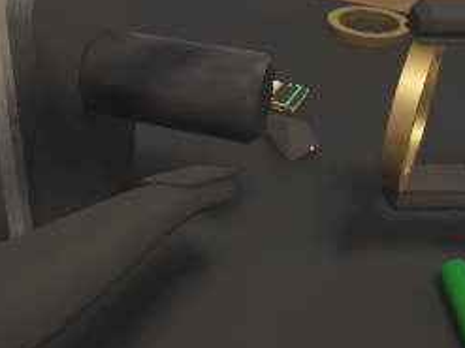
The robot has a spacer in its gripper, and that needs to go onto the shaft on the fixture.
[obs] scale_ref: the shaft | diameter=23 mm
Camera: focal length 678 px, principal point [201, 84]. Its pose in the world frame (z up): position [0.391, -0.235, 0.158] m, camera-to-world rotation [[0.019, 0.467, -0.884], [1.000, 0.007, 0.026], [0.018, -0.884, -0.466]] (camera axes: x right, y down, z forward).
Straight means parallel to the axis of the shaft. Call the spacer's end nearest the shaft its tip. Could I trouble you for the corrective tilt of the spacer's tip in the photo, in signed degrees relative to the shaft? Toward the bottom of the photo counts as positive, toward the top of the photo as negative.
+5°

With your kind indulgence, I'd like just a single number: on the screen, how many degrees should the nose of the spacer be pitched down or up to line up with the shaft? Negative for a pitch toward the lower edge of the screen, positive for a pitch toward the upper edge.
-5°

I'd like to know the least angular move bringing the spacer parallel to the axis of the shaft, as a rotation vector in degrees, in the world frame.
[1, 0, 8]

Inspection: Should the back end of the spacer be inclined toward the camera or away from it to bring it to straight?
The back end should be inclined 6° away from the camera.

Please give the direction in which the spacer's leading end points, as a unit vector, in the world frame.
[-0.47, -0.88, 0.03]

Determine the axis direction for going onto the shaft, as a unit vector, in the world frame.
[-0.34, -0.94, 0.00]

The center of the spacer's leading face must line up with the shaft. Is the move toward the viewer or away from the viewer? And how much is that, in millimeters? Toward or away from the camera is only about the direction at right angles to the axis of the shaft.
Can't tell exactly from this view: probably between 14 mm toward and 3 mm toward. A closer look or another angle would help.

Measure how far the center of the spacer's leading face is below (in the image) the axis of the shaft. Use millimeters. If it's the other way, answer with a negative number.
-4

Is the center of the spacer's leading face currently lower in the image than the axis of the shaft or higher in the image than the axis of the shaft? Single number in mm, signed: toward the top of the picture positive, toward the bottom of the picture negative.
4
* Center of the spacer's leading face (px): [401, 107]
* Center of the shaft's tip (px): [265, 100]
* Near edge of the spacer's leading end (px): [391, 104]
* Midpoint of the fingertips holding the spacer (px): [398, 109]
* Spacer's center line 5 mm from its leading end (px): [422, 113]
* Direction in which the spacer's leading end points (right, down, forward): [-0.89, -0.25, 0.38]
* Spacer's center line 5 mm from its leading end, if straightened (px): [422, 111]
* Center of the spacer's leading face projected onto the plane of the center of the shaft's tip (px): [272, 85]
